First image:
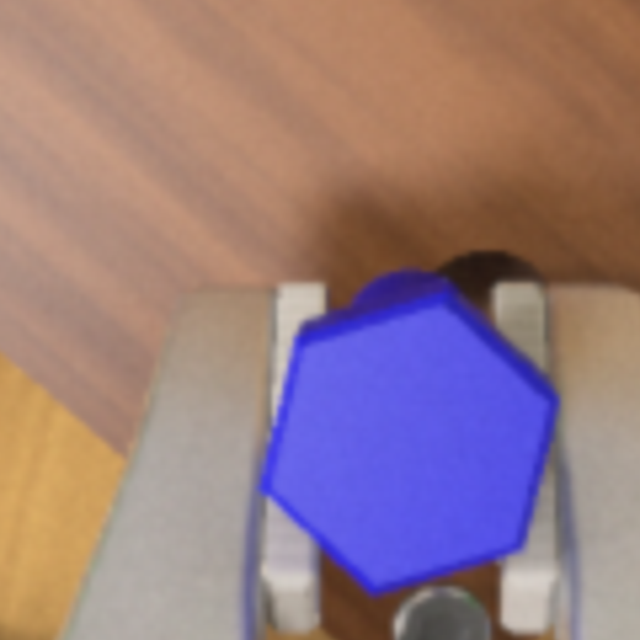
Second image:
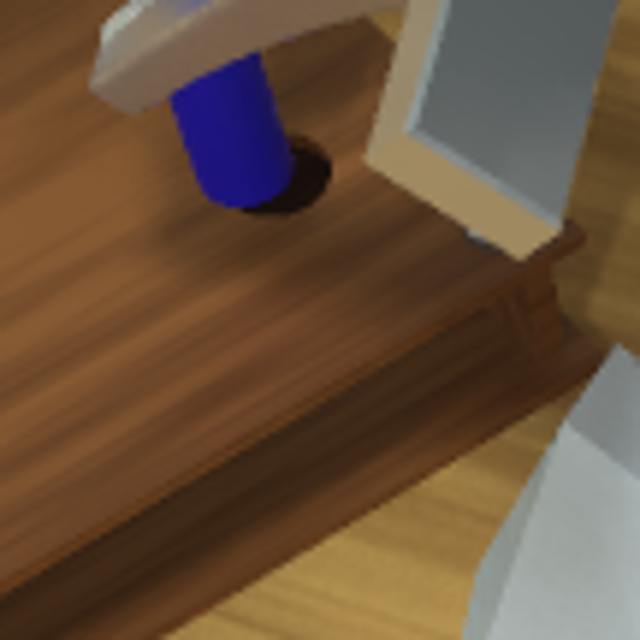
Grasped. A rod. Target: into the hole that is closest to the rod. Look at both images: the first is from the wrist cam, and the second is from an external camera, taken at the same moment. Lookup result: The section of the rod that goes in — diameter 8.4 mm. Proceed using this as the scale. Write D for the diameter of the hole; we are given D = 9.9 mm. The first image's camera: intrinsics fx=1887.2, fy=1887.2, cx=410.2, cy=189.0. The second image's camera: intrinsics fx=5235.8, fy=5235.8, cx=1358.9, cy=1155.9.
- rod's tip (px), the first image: [410, 336]
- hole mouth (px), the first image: [487, 323]
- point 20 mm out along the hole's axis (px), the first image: [517, 380]
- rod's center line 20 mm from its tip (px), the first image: [410, 384]
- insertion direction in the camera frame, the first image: [-0.04, -0.09, 0.99]
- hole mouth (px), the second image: [275, 174]
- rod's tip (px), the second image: [245, 169]
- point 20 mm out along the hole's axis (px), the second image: [236, 13]
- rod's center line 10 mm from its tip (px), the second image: [219, 92]
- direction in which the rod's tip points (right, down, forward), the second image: [0.04, 0.49, 0.87]
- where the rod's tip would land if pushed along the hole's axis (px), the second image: [257, 220]
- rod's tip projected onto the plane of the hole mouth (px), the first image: [405, 319]
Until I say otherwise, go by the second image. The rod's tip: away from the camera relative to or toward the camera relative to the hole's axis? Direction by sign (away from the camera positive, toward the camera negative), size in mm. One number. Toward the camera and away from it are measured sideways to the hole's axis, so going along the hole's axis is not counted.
-4.8
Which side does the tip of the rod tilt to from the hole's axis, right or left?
right
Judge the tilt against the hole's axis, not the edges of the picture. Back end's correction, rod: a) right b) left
a
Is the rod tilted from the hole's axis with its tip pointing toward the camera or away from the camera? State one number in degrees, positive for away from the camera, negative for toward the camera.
1
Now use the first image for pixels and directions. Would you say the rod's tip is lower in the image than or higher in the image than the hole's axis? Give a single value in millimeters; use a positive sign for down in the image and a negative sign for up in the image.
-0.3
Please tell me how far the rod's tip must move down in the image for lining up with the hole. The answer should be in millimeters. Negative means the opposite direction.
0.3
